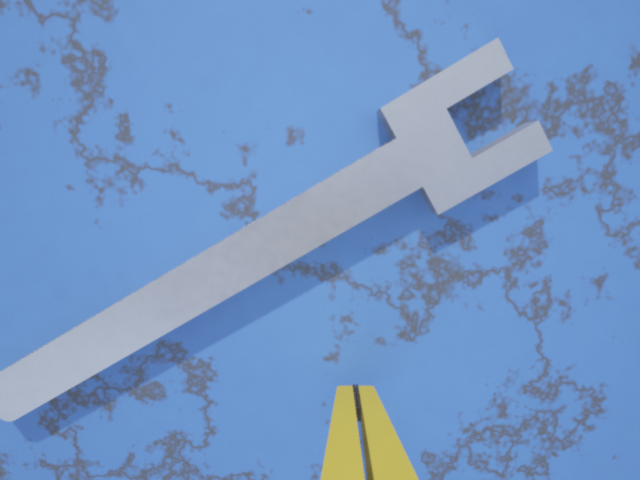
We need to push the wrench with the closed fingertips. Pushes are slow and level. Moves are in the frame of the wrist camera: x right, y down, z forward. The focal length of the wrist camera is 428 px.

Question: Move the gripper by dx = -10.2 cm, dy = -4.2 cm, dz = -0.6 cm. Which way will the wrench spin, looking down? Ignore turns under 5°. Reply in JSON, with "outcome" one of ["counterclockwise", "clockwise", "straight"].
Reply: {"outcome": "clockwise"}

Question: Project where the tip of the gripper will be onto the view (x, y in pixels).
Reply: [87, 286]

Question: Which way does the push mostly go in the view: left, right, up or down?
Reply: left

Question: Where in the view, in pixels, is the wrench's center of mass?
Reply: [264, 245]

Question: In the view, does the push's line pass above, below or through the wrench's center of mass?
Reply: Below it

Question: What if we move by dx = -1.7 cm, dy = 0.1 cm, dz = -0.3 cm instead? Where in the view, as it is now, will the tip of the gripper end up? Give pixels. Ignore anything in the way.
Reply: [312, 397]

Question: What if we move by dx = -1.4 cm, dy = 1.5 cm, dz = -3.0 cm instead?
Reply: [320, 470]

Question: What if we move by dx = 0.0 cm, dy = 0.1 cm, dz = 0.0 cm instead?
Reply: [355, 393]
